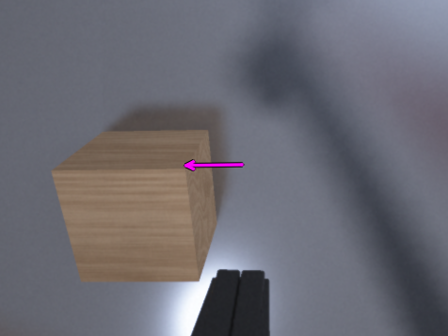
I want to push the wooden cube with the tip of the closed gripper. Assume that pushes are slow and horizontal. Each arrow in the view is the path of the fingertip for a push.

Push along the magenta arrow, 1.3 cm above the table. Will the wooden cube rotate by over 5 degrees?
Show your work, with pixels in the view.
The push goes from (242, 164) to (186, 165).
In the view, it goes mostly left.
The center of mass is at (147, 201). Projected to the push's height, it's at (155, 190).
The push's line passes above the center of mass.
Pushing left, above the center of mass, turns it counterclockwise.
Answer: Yes.
